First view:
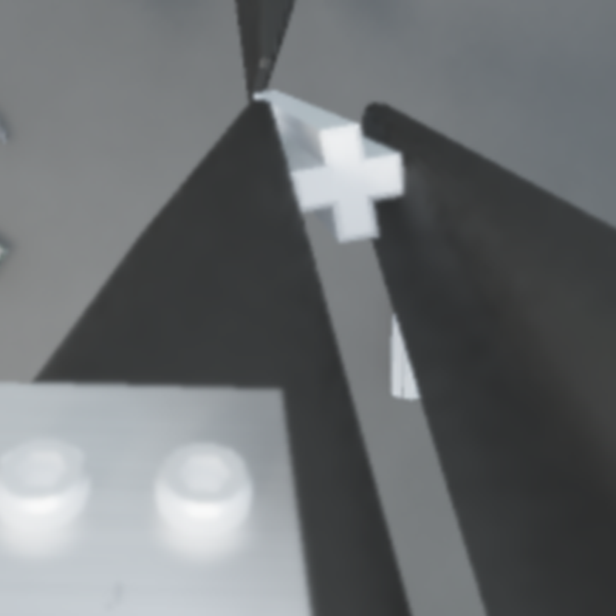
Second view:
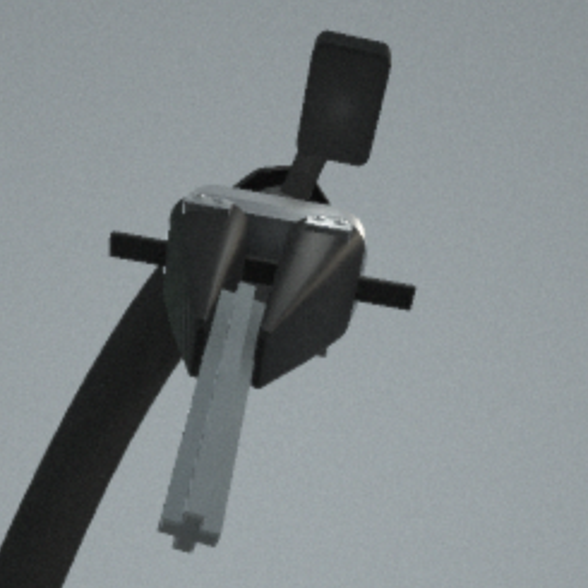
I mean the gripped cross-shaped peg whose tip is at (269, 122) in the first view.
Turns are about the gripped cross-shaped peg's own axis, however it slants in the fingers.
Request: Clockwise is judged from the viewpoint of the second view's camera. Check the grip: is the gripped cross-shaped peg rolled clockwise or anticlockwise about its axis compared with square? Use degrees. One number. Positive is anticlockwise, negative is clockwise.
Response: -11

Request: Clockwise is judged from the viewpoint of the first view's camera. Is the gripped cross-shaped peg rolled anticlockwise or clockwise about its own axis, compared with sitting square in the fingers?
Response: Anticlockwise

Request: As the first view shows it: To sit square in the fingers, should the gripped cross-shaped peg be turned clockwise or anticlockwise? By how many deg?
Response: Clockwise, 11 degrees

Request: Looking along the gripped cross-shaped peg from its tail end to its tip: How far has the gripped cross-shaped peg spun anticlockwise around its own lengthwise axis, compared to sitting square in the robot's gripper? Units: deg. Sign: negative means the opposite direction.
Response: 11
